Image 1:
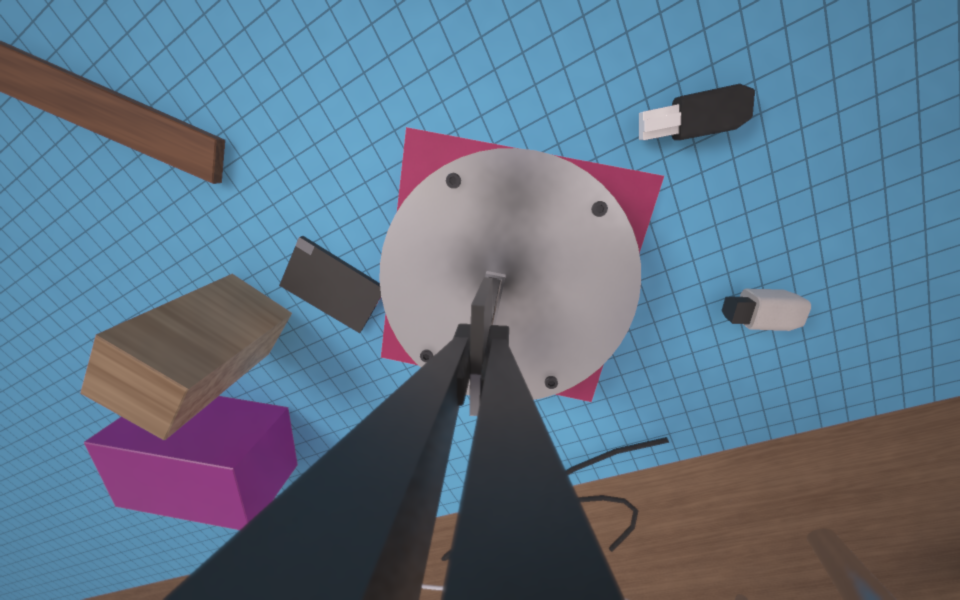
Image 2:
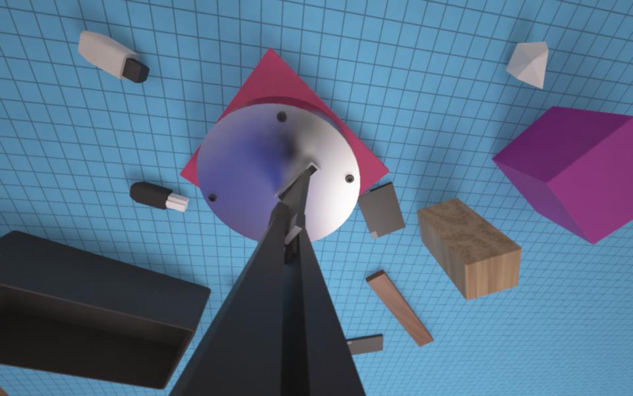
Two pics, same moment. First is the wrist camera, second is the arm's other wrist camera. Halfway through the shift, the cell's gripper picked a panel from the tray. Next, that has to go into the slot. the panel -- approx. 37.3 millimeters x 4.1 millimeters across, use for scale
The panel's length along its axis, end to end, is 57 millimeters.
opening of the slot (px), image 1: (486, 317)
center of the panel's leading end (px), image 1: (487, 316)
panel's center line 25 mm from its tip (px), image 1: (483, 332)
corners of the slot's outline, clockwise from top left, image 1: (488, 278), (500, 280), (485, 354), (474, 352)
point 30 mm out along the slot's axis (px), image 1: (481, 342)
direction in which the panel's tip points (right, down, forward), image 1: [0.08, -0.21, 0.98]
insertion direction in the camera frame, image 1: [0.09, -0.28, 0.95]
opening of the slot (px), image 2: (296, 184)
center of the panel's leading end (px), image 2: (295, 187)
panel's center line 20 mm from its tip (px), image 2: (291, 204)
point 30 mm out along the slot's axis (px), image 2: (293, 208)
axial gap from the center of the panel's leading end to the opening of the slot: 2.9 mm
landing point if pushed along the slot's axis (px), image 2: (295, 185)
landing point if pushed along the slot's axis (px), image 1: (487, 314)
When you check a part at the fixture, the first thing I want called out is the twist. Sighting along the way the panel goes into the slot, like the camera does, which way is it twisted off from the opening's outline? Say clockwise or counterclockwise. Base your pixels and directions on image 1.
counterclockwise
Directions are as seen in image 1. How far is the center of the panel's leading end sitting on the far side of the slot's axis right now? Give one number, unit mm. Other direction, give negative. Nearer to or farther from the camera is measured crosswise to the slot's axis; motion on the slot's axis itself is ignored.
-1.5
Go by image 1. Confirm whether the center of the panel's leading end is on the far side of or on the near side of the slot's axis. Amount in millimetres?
near side, 1.5 mm
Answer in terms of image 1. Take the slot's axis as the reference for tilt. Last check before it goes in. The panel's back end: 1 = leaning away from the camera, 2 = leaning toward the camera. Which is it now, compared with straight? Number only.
2
